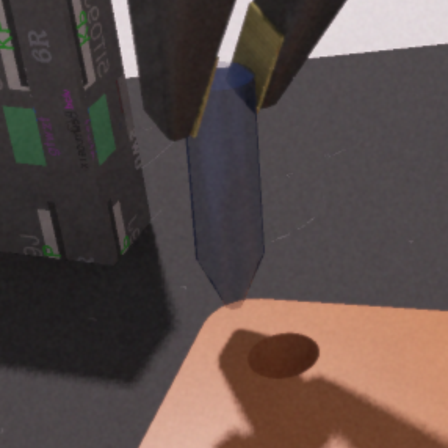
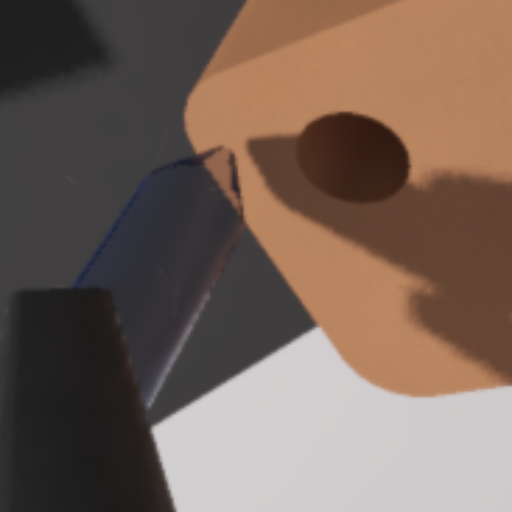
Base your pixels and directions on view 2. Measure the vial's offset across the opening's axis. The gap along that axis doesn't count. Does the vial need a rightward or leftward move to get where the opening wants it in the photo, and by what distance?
Rightward, 15.0 mm
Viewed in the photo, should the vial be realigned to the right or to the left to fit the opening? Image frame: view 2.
Right
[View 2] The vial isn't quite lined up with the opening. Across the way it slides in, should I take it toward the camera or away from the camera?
toward
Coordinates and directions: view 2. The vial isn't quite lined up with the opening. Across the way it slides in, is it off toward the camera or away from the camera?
away
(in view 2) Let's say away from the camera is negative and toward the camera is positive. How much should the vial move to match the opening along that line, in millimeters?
+4.3 mm
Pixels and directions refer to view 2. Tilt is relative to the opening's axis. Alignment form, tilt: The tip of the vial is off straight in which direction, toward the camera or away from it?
The tip is off straight by 4° away from the camera.
